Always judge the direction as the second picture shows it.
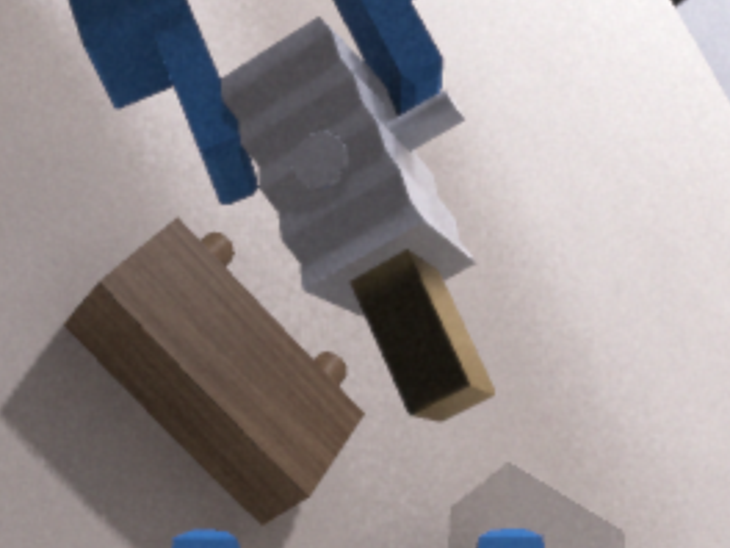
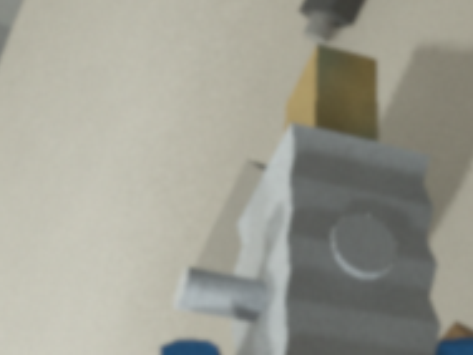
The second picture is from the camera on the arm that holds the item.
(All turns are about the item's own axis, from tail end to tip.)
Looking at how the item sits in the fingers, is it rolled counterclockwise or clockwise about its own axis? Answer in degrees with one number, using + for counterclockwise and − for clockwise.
-22
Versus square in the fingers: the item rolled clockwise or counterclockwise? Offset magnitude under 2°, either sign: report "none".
clockwise
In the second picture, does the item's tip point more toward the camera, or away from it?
away
